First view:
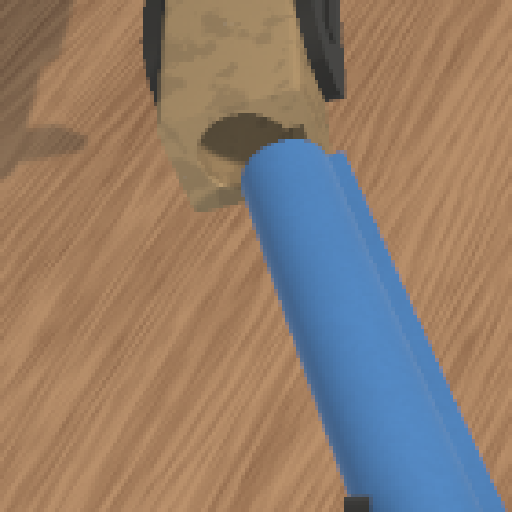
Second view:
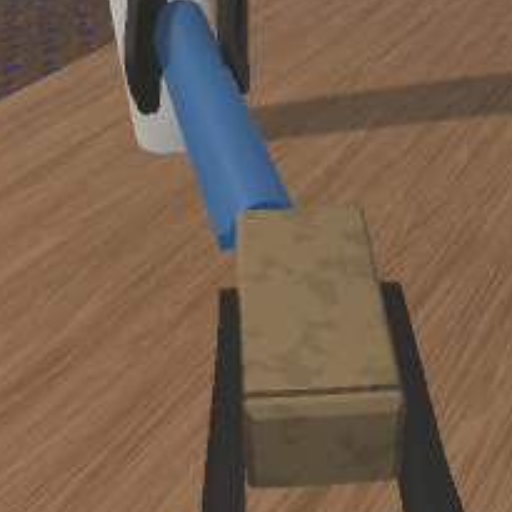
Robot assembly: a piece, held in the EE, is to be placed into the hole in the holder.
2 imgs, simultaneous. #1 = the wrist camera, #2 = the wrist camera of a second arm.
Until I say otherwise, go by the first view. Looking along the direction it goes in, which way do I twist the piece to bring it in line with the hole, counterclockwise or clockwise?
Twist it 7° counterclockwise.

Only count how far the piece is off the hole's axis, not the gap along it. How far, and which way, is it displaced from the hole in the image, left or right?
4.4 mm right

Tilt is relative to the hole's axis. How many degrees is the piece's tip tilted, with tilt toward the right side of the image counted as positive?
-11°

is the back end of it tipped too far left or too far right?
right
